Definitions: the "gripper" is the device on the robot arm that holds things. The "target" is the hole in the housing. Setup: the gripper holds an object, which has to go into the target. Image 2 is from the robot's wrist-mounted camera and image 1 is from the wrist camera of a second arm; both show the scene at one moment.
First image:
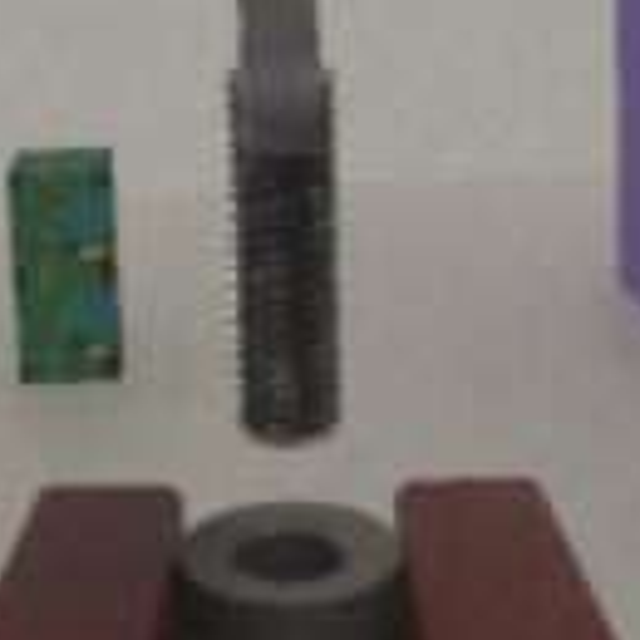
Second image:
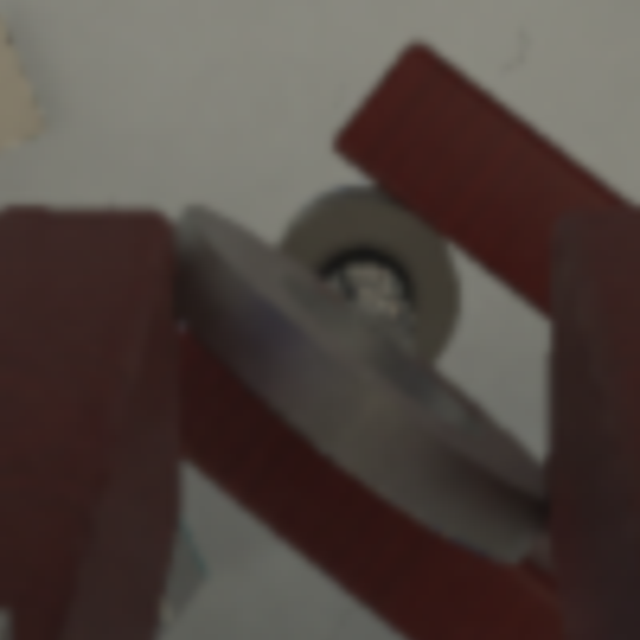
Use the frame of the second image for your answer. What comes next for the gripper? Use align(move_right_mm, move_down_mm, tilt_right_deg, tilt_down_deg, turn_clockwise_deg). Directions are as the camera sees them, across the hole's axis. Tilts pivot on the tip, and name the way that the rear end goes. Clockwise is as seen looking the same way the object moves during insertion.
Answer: align(0.0, 0.0, 1, 0, 0)
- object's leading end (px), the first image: (288, 427)
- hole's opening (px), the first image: (289, 549)
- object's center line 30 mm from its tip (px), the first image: (278, 19)
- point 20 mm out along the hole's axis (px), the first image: (286, 299)
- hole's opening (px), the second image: (362, 298)
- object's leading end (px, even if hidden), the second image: (361, 312)
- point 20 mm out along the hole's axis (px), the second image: (361, 329)
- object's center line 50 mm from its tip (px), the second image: (352, 416)
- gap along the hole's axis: 10.1 mm
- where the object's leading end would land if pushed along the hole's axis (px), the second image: (362, 298)
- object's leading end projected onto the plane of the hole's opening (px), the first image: (289, 549)
